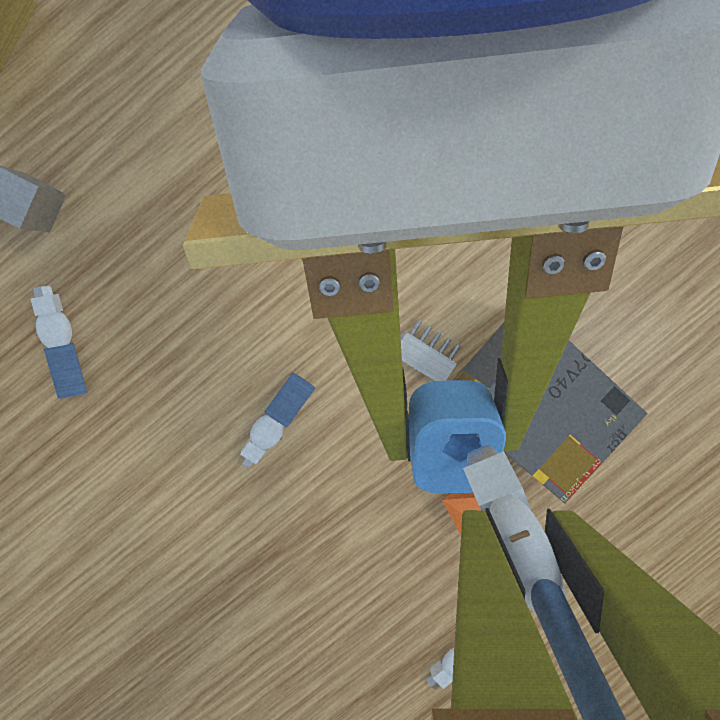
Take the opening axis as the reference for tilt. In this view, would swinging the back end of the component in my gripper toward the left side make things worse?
No

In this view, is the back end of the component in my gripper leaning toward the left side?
No

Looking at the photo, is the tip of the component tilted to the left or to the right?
To the left.

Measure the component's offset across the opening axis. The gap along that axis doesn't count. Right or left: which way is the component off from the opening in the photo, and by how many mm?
Right, 3.7 mm

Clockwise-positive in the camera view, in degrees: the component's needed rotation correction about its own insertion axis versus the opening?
24°

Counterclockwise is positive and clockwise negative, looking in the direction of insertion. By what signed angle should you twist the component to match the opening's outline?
-24°

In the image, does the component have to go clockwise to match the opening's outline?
Yes.

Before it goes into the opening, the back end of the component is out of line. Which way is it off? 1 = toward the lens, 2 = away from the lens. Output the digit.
2
